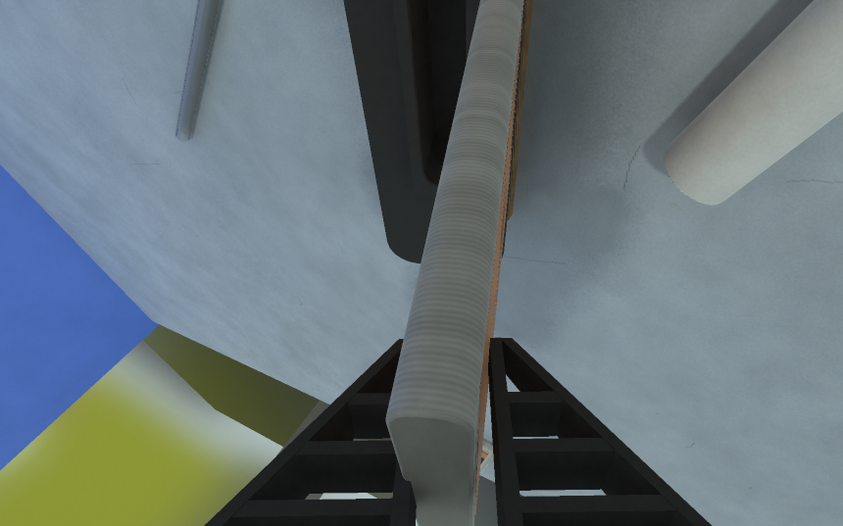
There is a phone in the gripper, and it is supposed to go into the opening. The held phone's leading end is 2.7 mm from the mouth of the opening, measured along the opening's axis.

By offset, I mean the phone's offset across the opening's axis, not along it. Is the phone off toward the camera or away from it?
toward
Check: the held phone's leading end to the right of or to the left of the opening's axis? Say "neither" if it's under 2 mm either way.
Right
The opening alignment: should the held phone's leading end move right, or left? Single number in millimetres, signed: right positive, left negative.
-15
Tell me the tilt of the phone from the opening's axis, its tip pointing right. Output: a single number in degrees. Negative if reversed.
0
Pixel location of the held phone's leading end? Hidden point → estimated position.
(500, 93)
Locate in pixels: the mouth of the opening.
(440, 86)
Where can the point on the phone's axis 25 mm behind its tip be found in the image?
(491, 156)
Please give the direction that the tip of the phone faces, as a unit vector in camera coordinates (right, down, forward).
[0.12, -0.79, 0.61]
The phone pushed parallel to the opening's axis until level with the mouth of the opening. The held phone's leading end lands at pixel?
(501, 87)
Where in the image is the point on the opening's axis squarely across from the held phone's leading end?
(439, 92)
